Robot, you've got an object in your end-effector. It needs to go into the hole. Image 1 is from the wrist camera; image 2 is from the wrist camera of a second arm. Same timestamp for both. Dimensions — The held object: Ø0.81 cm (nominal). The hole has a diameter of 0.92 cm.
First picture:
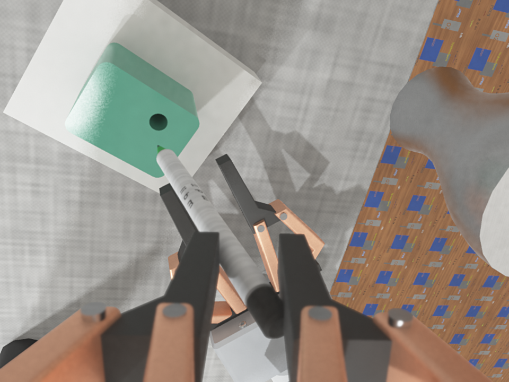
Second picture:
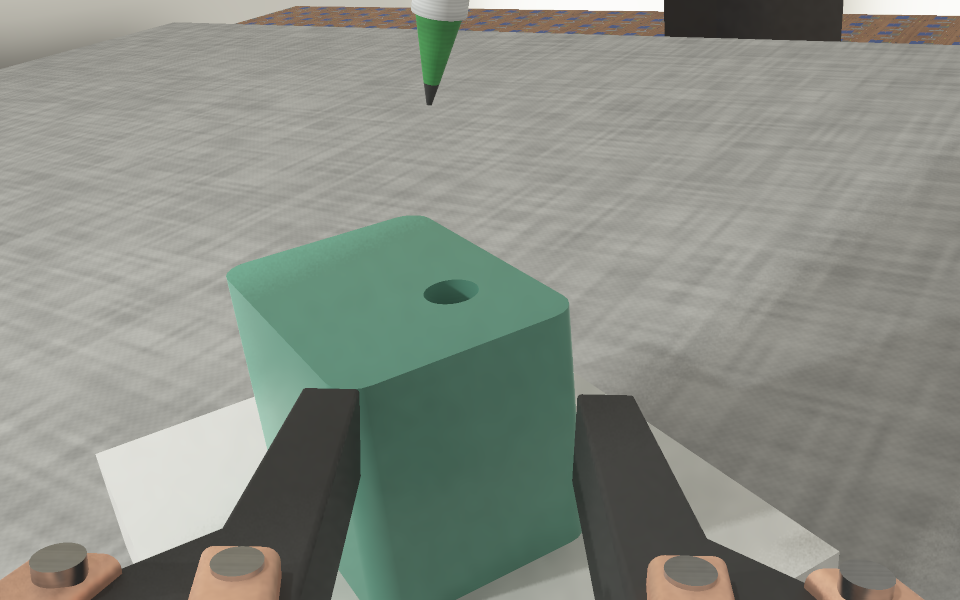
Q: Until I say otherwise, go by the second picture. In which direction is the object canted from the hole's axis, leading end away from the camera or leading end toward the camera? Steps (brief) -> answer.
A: If it were straight, the object would be seen about 75° from end-on
It's seen about 70° from end-on
Its back end leans 75 - 70 = 5° toward the camera, so its leading end points away from the camera
Answer: Away

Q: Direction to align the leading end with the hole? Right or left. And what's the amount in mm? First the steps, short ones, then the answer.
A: Leading end at (429, 104), hole at (451, 291)
Gap along the axis ≈ 31.0 mm
Pushed straight in, it lands at (451, 289)
Its miss has a component of 0.9 px right
Scale that way ≈ 6.08 px/mm
Offset = 0.9 / 6.08 = 0.1 mm
Answer: Left, 0.1 mm

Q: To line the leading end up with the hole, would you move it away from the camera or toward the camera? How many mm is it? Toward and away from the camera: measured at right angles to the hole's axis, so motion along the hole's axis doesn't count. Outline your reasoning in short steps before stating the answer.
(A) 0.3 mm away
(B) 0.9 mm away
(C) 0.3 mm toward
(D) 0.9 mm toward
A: The second picture: leading end at (429, 104), hole at (451, 291)
The first picture: leading end at (158, 145), hole at (158, 122)
Let g be the gap along the axis, d the offset away from the second picture's camera, and s the offset to the right in the second picture
s ≈ 0.2 mm
In the second picture it looks 28.3 mm out along the axis: 0.9 g + 0.43 d = 28.3
In the first picture it looks 10.4 mm out along the axis: 0.36 g - 0.79 d - 0.49 s = 10.4
Solving: g = 31.0 mm, d = 0.9 mm
Answer: D

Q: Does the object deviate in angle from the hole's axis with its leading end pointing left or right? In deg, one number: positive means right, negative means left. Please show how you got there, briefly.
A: Leading end at (429, 104)
10 mm back along its center line: (436, 39)
If it were straight, that would be at (420, 37)
The difference has a component of 15.2 px right
At about 6.87 px/mm, that's 15.2 / 6.87 = 2.2 mm
Its back end leans asin(2.2 / 10) = 13° that way, so its leading end points left
Answer: -13
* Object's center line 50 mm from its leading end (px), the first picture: (192, 197)
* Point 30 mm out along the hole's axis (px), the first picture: (158, 146)
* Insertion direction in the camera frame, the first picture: [-0.19, -0.49, 0.85]
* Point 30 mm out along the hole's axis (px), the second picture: (429, 112)
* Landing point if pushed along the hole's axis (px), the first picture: (157, 120)

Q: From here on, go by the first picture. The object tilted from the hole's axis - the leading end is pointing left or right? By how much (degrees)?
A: Left, 14°

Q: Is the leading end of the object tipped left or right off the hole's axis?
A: Left
